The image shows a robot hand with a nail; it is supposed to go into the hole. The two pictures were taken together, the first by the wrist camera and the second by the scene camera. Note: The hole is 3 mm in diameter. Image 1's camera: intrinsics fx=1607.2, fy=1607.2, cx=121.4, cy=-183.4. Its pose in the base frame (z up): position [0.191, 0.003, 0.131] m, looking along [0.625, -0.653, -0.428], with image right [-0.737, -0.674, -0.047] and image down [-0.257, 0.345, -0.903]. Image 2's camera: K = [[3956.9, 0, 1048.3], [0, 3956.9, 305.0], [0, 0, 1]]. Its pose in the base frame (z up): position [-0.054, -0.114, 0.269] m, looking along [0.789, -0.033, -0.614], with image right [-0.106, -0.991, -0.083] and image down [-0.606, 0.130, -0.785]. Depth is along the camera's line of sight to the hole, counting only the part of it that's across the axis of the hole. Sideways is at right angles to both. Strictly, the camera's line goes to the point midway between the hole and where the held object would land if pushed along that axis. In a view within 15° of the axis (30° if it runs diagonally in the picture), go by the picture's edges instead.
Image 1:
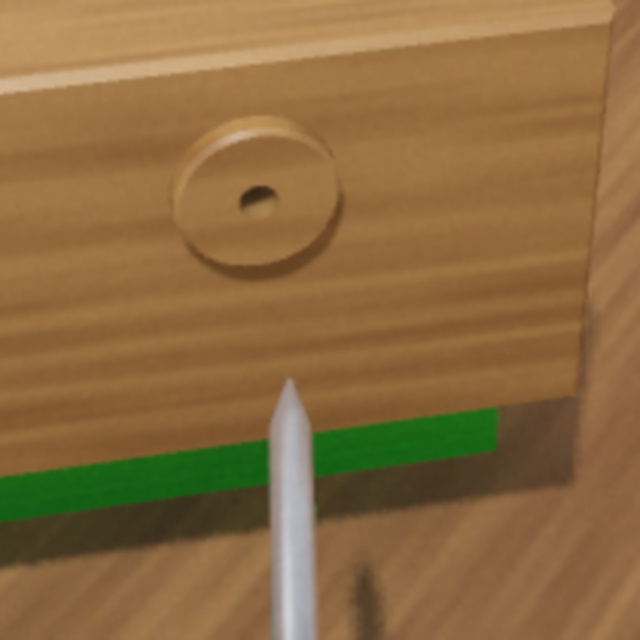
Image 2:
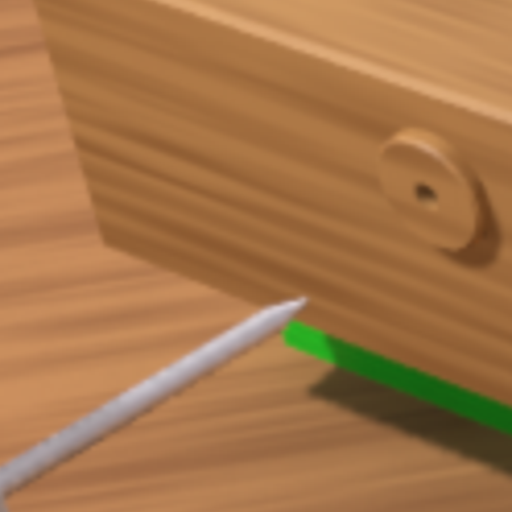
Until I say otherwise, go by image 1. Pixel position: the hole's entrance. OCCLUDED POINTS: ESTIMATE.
(258, 202)
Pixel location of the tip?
(289, 381)
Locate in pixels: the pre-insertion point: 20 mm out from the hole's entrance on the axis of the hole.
(326, 407)
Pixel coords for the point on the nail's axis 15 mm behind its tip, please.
(294, 582)
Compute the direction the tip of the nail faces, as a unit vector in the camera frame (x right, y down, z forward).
[0.07, -0.44, 0.89]
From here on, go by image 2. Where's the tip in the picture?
(307, 299)
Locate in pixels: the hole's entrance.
(426, 196)
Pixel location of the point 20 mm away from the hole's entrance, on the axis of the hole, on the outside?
(281, 314)
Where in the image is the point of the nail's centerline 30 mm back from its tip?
(31, 466)
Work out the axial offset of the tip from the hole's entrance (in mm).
15.6 mm
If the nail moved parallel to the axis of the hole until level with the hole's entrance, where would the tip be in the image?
(419, 208)
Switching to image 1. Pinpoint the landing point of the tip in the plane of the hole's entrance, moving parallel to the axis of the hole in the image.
(241, 225)
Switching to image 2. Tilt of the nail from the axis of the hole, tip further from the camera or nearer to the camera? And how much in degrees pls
Nearer, 9 degrees
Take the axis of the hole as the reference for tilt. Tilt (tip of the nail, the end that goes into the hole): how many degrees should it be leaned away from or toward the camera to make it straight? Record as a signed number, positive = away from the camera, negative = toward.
9°
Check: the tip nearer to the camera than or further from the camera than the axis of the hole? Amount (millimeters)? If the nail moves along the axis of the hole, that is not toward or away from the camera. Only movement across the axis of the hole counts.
Further, 2.3 mm
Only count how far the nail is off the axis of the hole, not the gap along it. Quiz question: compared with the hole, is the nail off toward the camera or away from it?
Away from it
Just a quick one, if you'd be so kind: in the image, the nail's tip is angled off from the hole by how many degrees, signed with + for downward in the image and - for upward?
+8°
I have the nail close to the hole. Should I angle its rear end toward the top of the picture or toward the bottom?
Bottom
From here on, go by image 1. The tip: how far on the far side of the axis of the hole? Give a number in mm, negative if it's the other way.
+1.6
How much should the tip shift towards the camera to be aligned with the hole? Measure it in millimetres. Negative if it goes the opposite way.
+1.6
